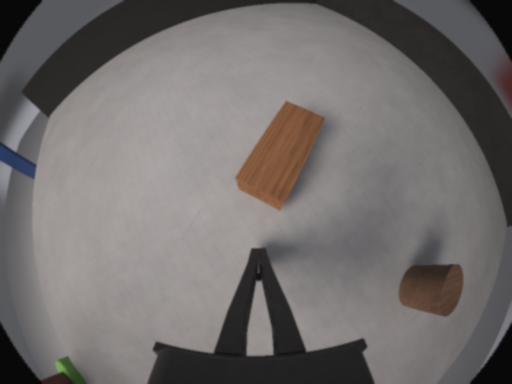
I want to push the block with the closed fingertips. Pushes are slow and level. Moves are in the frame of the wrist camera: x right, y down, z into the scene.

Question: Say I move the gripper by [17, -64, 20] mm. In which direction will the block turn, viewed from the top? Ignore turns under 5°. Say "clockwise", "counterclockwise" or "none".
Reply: none

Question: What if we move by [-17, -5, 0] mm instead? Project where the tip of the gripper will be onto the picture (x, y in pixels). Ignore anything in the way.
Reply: [237, 251]
